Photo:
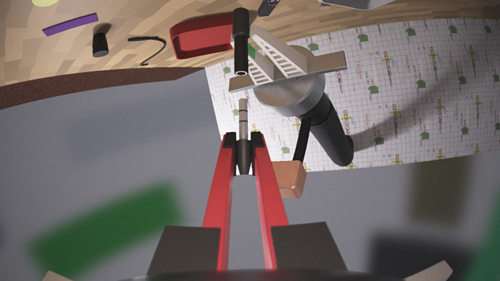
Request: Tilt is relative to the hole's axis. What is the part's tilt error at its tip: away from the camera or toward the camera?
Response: The tip is off by 4° away from the camera.
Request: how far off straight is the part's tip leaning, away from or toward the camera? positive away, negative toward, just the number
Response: +4°
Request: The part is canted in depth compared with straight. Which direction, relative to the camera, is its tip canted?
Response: Away from the camera
